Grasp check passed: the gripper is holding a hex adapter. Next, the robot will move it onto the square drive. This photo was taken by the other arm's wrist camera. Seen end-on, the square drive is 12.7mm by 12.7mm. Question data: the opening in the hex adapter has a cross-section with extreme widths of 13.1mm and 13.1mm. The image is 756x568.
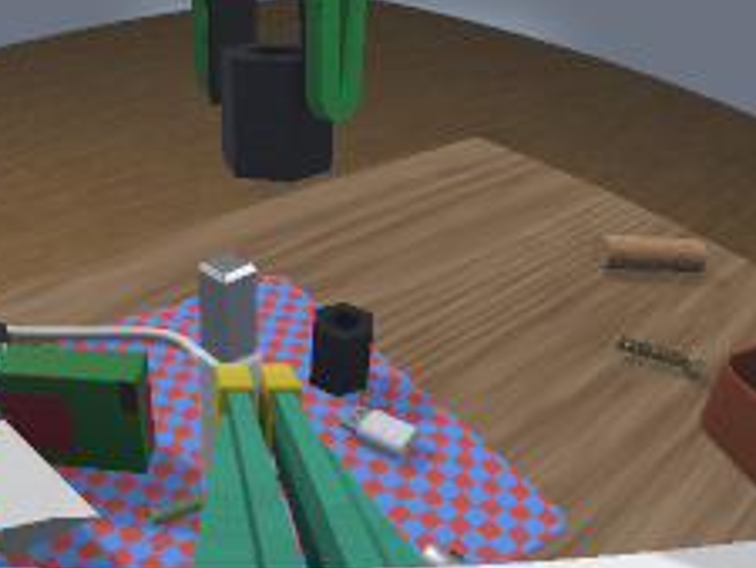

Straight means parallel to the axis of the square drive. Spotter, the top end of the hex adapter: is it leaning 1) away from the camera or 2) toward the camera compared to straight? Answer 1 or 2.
1
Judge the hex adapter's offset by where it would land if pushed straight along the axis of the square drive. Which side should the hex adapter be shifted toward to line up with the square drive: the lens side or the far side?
the lens side
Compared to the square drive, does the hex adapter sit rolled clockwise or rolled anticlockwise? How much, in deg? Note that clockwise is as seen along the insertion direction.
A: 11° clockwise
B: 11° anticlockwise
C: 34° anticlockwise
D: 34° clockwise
C
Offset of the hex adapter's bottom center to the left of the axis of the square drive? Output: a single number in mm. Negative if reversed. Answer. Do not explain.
-13.7
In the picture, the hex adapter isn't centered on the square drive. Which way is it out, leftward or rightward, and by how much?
Rightward, 13.7 mm
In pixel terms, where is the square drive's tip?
[227, 263]
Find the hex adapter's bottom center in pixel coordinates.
[276, 165]
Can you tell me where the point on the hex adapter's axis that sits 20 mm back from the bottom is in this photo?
[276, 93]
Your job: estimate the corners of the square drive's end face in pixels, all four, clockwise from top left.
[200, 261], [230, 250], [253, 264], [224, 276]
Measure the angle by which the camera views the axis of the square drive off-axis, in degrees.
61
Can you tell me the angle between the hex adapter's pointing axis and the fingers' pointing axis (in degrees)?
0
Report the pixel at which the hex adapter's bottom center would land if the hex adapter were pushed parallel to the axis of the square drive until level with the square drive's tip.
[275, 253]
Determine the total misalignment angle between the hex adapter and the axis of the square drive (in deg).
4
